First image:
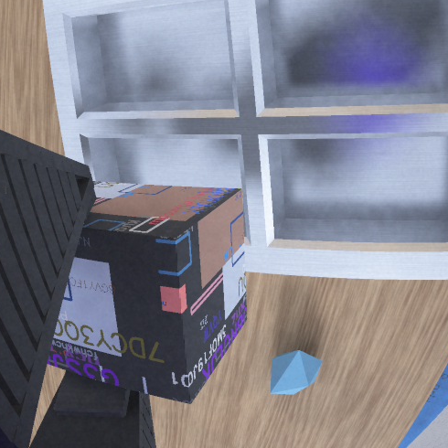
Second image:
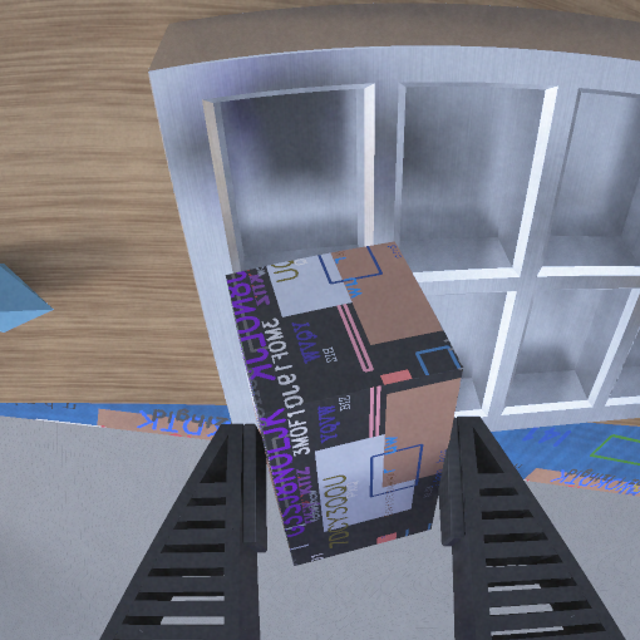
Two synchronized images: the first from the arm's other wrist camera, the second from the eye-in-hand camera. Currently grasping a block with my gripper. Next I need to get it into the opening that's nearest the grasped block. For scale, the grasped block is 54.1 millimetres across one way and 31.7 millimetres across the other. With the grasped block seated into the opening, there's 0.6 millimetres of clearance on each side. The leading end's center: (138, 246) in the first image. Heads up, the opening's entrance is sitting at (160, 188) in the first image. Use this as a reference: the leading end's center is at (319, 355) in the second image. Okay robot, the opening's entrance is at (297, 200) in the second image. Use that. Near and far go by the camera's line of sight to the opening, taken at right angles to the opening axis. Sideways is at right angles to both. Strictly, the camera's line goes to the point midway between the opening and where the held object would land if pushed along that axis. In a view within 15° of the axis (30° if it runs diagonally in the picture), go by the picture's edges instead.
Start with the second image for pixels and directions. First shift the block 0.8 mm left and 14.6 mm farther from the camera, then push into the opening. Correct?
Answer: No. That move goes the wrong way. Tilt the block's rear end 9.1° left, pivoting on its leading end. Move the block 0.8 mm left and 14.6 mm closer to the camera. Then slide it straight in.
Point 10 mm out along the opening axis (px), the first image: (145, 200)
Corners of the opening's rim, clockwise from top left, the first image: (84, 139), (235, 141), (244, 239), (100, 225)
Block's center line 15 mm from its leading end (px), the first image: (104, 268)
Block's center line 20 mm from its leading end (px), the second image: (344, 428)
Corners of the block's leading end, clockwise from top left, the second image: (225, 274), (394, 241), (386, 415), (262, 445)
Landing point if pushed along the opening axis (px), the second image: (305, 247)
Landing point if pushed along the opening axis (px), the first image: (200, 187)

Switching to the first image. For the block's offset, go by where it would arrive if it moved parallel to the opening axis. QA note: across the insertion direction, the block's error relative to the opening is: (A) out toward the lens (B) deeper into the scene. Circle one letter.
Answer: A

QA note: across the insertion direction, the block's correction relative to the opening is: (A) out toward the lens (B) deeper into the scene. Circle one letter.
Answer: B
